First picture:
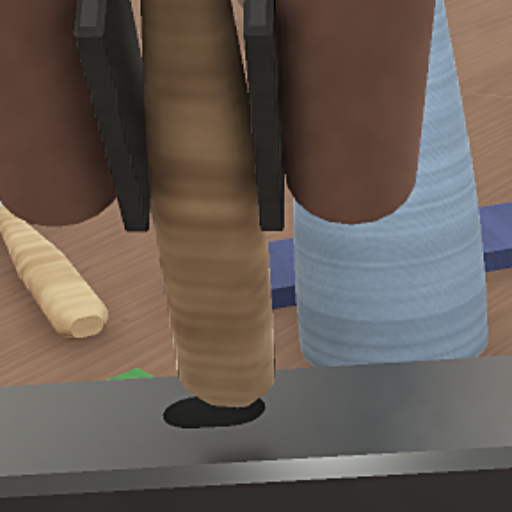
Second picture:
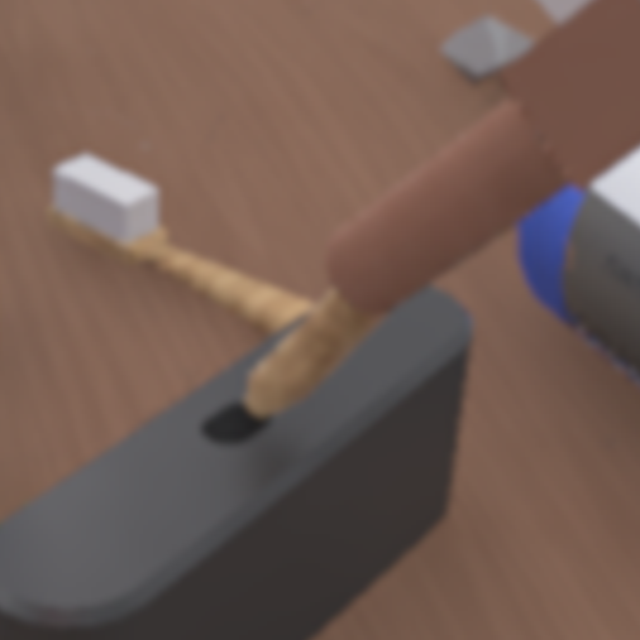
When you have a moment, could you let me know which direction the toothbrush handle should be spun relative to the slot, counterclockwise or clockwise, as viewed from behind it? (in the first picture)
Counterclockwise
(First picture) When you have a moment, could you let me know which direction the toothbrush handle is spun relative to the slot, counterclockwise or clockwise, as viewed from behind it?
Clockwise
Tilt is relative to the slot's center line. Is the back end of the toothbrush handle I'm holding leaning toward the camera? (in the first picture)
Yes.
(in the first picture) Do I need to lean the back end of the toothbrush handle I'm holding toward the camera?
No.
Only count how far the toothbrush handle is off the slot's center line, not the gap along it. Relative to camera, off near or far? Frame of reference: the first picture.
Near
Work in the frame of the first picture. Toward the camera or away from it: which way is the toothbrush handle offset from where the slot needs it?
Toward
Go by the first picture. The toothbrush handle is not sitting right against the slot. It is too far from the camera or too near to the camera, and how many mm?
Too near to the camera, by 3.2 mm.
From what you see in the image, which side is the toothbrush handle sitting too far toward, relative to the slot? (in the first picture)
The right
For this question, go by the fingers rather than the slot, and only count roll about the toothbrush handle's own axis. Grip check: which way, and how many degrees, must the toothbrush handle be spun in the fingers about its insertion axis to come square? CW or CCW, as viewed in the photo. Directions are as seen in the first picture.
CCW 6°
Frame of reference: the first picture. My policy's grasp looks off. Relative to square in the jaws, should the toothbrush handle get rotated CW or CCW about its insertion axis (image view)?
CCW
